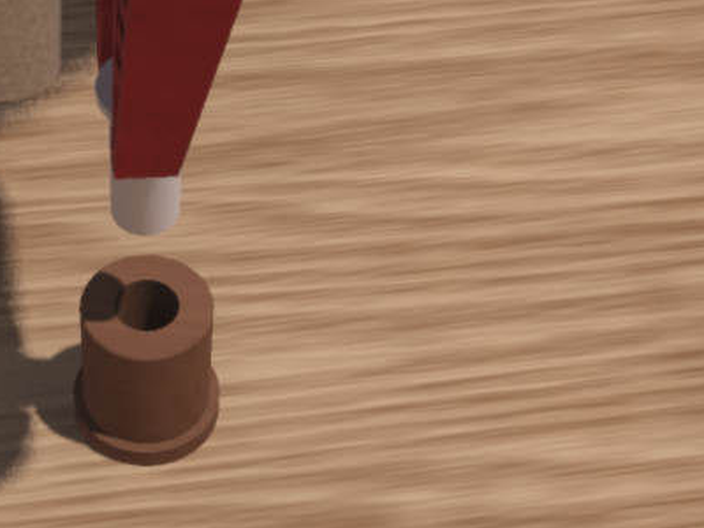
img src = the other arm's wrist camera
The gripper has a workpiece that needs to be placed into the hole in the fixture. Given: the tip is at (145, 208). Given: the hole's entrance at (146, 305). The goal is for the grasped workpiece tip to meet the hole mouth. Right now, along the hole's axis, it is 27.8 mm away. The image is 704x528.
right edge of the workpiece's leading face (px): (179, 208)
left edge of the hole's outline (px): (113, 305)
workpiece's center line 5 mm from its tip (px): (145, 190)
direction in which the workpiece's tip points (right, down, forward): [0.00, 0.58, 0.82]
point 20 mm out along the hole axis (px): (146, 234)
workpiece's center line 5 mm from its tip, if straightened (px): (145, 188)
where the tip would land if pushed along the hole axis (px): (145, 308)
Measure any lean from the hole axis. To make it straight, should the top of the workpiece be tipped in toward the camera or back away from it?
It should be tipped 4.0 degrees back away from the camera.
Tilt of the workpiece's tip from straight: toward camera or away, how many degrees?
Away, 4.0°
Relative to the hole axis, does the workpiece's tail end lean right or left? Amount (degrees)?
right, 0.4°
